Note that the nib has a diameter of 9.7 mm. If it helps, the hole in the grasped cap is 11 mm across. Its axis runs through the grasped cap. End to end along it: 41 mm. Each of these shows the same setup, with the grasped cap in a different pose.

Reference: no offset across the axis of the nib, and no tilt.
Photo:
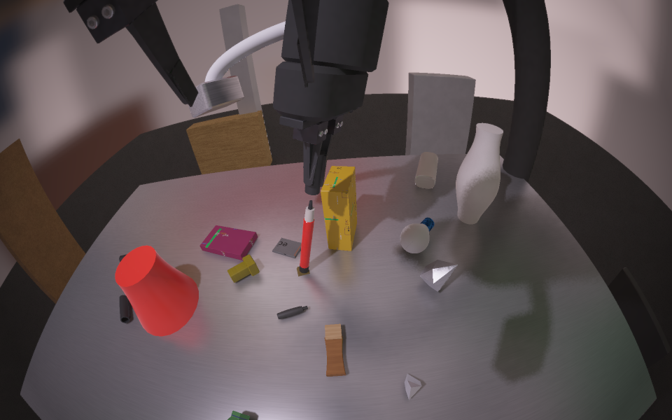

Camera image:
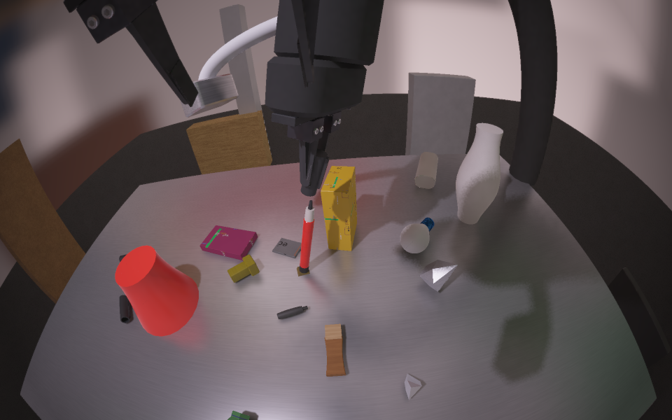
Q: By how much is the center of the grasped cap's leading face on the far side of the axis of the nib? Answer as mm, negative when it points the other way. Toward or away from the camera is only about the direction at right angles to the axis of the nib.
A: -8
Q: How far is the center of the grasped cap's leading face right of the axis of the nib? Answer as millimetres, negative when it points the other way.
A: -4
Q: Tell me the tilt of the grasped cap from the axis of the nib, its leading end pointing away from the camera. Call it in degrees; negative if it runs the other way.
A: 4
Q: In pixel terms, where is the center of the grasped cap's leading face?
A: (308, 191)
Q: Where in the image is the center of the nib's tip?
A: (311, 200)
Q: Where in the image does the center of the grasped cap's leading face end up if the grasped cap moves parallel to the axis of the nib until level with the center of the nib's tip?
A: (306, 205)
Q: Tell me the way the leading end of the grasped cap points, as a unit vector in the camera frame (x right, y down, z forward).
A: [-0.28, 0.74, 0.61]

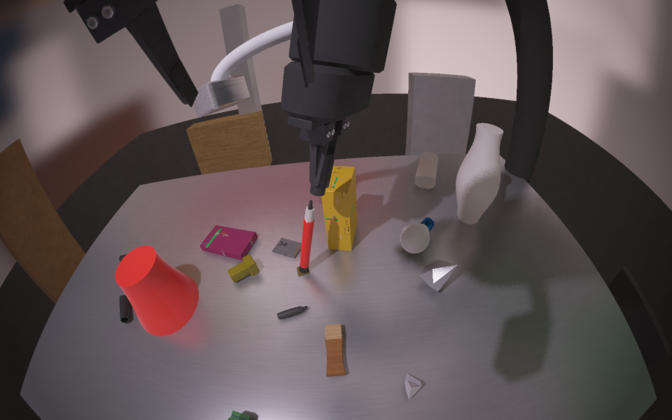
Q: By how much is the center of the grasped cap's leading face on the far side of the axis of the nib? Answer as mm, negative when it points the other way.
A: -2
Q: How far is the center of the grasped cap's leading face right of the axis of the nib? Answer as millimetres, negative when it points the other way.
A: 5
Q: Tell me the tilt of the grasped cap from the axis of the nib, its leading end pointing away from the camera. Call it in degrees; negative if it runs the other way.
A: -5
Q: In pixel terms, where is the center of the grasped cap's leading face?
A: (317, 192)
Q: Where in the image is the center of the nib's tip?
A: (311, 200)
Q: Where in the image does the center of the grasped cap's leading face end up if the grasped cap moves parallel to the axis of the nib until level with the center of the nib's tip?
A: (315, 202)
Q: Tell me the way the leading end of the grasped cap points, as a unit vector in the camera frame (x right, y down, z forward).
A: [-0.19, 0.85, 0.49]

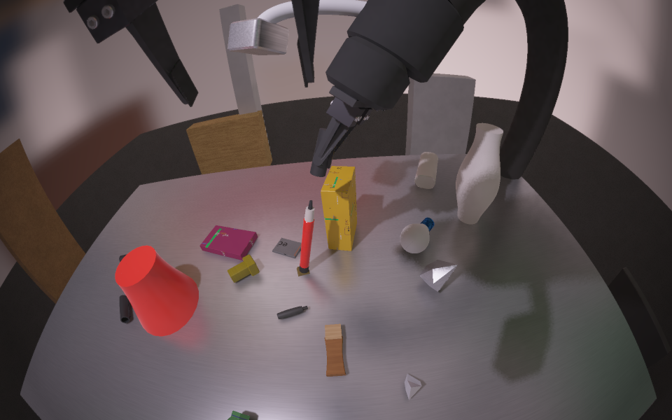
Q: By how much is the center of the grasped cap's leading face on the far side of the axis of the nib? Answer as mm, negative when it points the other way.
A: -3
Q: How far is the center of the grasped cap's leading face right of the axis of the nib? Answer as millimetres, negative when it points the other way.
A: 3
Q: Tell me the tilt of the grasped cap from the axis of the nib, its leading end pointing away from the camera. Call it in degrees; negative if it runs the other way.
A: -9
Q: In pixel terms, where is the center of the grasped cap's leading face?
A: (317, 174)
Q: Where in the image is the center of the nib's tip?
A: (311, 200)
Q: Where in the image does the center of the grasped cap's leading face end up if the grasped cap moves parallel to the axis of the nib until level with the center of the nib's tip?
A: (314, 202)
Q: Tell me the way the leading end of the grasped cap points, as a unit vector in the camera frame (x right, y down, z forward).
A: [-0.24, 0.87, 0.42]

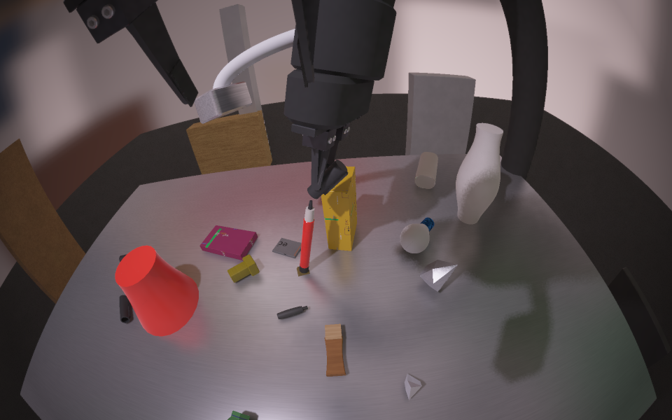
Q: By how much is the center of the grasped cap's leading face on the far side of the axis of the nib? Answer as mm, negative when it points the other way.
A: 3
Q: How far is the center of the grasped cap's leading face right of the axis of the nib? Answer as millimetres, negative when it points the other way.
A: 1
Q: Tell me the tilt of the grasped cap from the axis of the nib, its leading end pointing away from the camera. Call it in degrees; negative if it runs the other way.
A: 3
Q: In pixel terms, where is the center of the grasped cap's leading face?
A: (312, 193)
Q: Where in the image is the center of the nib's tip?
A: (311, 200)
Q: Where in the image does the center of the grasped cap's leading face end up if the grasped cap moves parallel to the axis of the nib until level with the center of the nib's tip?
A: (312, 199)
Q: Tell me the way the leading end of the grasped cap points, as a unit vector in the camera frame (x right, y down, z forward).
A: [-0.68, 0.59, 0.45]

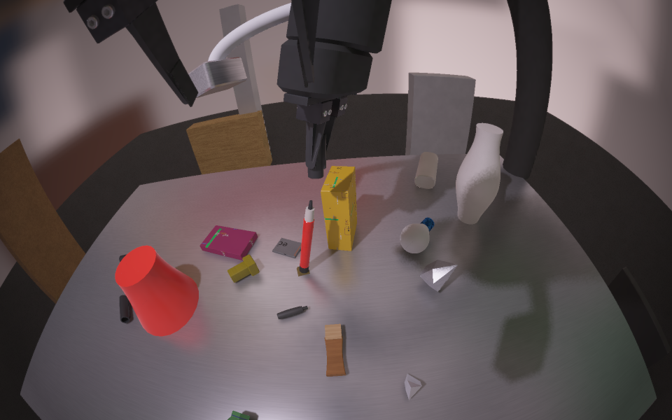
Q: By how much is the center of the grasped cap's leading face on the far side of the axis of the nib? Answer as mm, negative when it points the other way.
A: 1
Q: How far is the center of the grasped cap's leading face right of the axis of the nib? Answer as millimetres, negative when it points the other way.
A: 2
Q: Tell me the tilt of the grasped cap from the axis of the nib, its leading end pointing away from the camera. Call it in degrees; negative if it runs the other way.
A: -8
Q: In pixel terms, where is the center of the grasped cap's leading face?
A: (315, 176)
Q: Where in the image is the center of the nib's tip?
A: (311, 200)
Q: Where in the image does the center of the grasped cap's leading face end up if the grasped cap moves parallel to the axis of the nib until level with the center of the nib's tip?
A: (312, 200)
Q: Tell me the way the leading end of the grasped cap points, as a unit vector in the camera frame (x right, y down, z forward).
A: [-0.01, 0.89, 0.46]

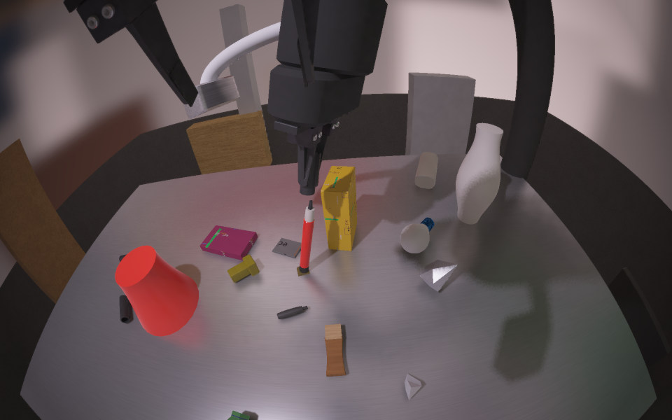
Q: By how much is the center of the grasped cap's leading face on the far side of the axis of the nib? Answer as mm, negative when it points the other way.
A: -1
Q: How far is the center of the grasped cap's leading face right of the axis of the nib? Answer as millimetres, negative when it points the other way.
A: -5
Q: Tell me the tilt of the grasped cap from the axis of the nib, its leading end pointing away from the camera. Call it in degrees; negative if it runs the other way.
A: -7
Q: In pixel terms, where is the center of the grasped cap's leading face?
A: (307, 192)
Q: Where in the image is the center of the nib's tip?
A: (311, 200)
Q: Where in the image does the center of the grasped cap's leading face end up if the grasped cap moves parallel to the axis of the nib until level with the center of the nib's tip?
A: (306, 200)
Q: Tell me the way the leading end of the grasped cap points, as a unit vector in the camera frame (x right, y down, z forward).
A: [-0.11, 0.88, 0.46]
